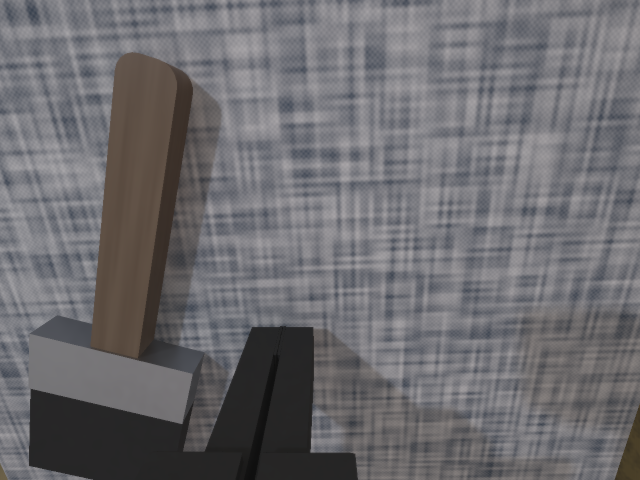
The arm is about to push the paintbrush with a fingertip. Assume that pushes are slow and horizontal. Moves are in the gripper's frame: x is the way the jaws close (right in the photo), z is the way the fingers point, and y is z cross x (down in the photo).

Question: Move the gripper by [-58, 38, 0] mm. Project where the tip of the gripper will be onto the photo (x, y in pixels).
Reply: [154, 421]

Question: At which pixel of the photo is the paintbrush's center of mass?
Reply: [121, 353]

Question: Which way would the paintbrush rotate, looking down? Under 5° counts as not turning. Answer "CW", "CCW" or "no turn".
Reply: CW
